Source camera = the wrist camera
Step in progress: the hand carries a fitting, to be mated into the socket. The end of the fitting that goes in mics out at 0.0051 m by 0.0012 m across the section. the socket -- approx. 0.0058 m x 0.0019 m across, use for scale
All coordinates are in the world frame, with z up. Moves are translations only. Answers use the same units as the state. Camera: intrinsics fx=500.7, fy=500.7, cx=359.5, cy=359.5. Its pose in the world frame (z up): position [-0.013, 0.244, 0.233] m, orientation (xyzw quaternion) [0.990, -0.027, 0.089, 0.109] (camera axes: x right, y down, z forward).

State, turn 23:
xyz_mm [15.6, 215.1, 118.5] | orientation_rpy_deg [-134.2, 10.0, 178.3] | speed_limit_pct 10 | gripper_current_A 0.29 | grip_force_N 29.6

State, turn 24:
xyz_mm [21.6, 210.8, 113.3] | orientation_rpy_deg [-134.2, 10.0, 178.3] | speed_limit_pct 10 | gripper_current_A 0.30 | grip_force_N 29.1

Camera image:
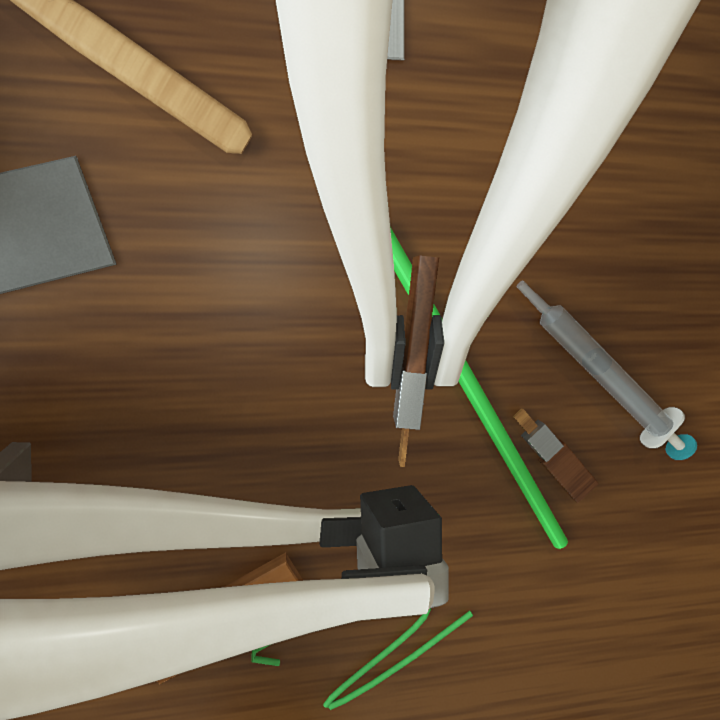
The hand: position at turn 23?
[15.6, 215.1, 118.5]

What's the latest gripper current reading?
0.30 A

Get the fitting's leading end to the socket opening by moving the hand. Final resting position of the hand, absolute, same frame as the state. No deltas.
[20.1, 200.7, 115.9]
